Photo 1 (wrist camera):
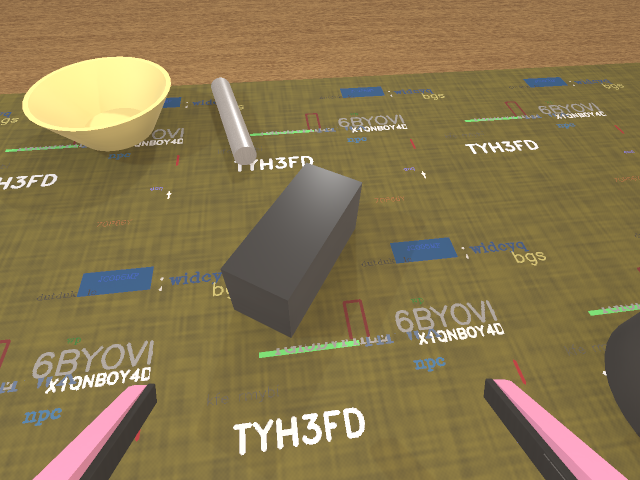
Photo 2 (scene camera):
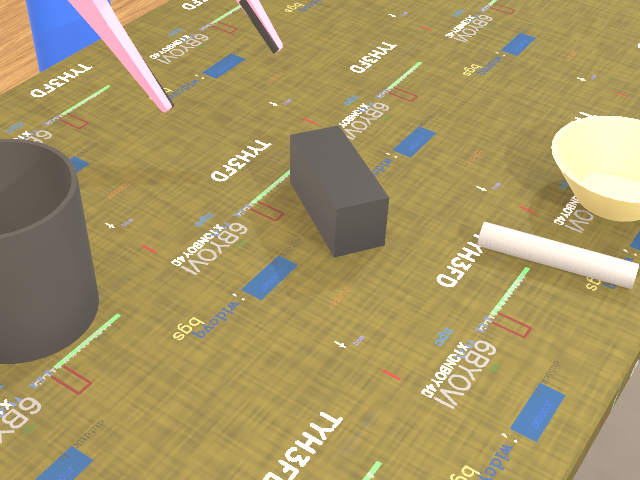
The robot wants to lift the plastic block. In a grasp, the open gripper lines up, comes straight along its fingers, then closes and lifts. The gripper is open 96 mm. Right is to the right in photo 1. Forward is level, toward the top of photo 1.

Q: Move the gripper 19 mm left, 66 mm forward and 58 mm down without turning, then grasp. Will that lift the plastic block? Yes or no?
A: Yes

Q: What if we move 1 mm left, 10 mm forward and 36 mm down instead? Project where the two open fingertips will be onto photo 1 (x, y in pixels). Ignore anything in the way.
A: (190, 393) and (439, 389)

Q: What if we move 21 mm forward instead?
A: (174, 325) and (466, 322)

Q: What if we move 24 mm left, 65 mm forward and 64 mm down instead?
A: (182, 299) and (362, 298)

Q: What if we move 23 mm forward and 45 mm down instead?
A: (206, 365) and (430, 362)

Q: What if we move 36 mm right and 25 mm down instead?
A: (284, 414) and (556, 409)

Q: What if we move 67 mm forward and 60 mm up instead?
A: (152, 72) and (498, 76)

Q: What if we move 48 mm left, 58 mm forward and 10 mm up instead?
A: (57, 216) and (323, 216)
